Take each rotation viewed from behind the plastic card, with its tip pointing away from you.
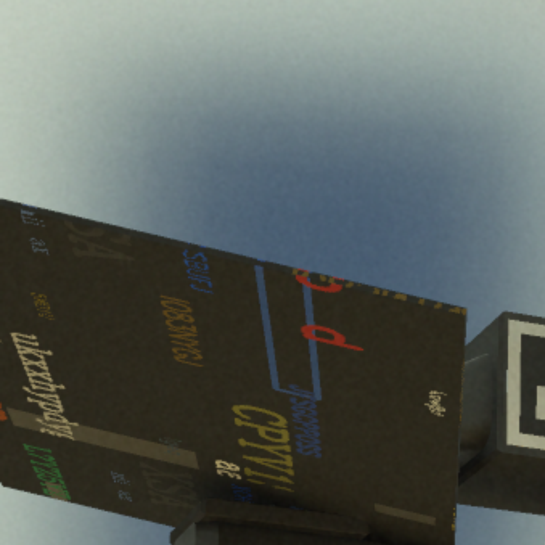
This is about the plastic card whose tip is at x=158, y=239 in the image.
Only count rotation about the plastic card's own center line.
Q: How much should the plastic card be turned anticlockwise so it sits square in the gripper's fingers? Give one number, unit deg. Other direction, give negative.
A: -13
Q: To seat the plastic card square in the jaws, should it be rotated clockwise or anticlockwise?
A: clockwise
